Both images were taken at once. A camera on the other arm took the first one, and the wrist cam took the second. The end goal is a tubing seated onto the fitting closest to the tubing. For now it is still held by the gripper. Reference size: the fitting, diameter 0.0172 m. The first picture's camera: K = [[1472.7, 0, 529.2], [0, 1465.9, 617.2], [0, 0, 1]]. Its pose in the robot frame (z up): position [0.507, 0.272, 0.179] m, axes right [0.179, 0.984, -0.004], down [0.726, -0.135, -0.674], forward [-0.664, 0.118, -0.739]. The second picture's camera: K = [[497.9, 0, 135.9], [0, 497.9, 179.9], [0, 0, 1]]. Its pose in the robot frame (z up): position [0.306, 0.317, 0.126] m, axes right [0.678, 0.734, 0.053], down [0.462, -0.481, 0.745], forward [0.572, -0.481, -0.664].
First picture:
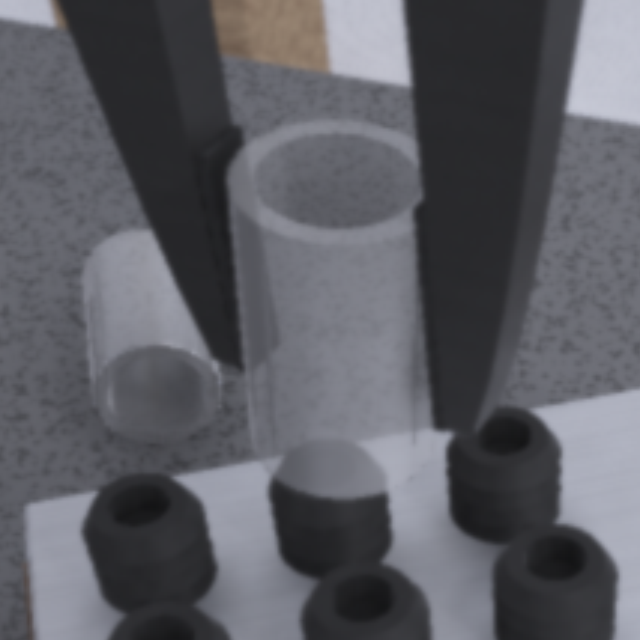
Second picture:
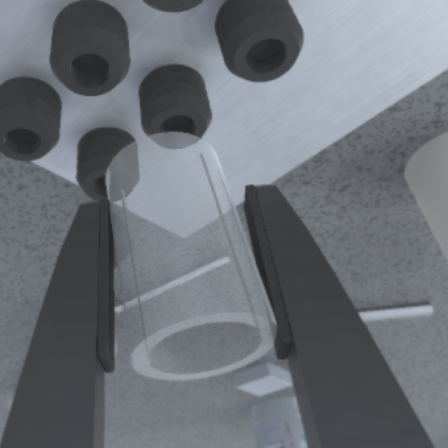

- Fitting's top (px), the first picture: (363, 597)
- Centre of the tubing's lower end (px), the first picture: (344, 435)
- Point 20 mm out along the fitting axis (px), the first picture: (348, 484)
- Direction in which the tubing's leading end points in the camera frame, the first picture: [-0.08, 0.64, 0.76]
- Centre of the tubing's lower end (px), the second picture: (162, 173)
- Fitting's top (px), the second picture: (178, 129)
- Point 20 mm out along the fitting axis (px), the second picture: (188, 193)
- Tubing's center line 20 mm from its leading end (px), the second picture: (182, 257)
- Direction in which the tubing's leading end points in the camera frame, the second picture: [-0.14, -0.73, 0.67]
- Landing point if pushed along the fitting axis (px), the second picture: (154, 107)
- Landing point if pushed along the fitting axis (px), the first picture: (358, 550)
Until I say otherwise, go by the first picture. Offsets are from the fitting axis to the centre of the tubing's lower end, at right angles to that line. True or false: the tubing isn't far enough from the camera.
False
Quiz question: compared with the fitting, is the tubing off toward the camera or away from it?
Away from it
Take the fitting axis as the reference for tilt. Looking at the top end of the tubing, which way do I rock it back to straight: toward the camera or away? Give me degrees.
Away from the camera, 3.0°
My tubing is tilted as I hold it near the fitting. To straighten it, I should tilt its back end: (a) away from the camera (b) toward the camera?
a
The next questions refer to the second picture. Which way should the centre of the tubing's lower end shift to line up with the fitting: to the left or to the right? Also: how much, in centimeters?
Right, 0.47 cm
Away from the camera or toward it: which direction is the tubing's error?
Toward the camera.
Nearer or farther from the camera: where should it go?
farther
